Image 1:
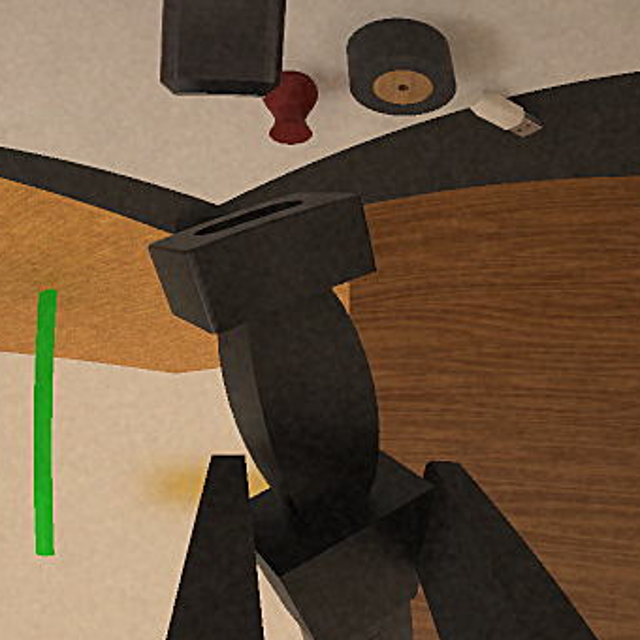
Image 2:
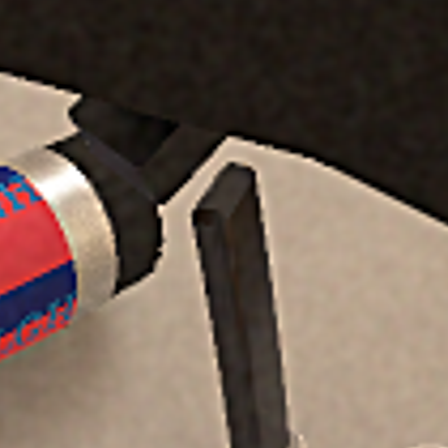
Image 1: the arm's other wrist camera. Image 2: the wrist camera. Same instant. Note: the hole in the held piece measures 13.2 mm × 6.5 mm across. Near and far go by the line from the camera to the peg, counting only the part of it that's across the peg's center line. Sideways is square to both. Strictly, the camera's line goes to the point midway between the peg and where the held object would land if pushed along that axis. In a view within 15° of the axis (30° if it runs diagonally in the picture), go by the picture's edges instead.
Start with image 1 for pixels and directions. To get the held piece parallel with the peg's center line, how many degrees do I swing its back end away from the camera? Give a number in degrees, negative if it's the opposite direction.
-1
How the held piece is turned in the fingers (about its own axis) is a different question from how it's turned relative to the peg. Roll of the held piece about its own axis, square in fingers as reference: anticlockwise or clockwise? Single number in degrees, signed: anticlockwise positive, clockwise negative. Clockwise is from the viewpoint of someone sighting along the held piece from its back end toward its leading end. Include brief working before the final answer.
Across its leading end, its midline runs from [162, 248] to [327, 192]
Square in the fingers, that would run from [158, 244] to [341, 194]
So it's rolled about 23° clockwise
Answer: -23
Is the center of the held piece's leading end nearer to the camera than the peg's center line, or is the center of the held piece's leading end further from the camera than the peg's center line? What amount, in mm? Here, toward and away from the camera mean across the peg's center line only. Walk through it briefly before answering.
Image 1: leading end at [249, 216], peg at [219, 94]
Image 2: leading end at [183, 119], peg at [222, 185]
Let g be the gap along the axis, d the offset away from image 1's camera, and s the offset to the right in image 1
s ≈ 3.8 mm
In image 1 it looks 14.2 mm out along the axis: 1.0 g + 0.08 d = 14.2
In image 2 it looks -3.2 mm across the axis (right is positive): -0.86 d - 0.51 s = -3.2
Solving: g = 14.1 mm, d = 1.5 mm
Answer: further, 1.5 mm
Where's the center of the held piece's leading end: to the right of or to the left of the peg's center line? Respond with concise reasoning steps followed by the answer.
Leading end at [249, 216], peg at [219, 94]
Gap along the axis ≈ 14.1 mm
Pushed straight on, it lands at [256, 97]
Its miss has a component of 36.6 px to the right
Scale that way ≈ 9.57 px/mm
Offset = 36.6 / 9.57 = 3.8 mm
Answer: right
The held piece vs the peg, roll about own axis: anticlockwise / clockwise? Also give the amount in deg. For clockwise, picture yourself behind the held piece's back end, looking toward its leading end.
clockwise, 23 degrees
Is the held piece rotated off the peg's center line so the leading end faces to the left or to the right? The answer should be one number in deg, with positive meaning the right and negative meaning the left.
-19
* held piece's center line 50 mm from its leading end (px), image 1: [335, 536]
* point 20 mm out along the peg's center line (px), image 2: [197, 64]
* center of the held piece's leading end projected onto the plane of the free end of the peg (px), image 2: [201, 203]
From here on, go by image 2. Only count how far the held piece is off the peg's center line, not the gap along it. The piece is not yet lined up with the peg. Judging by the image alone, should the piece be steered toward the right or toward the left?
Toward the right
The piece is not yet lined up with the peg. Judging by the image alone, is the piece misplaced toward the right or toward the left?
Toward the left
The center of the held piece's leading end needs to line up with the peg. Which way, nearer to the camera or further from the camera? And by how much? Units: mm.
further, 2.5 mm
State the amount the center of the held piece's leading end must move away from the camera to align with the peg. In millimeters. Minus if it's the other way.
2.5
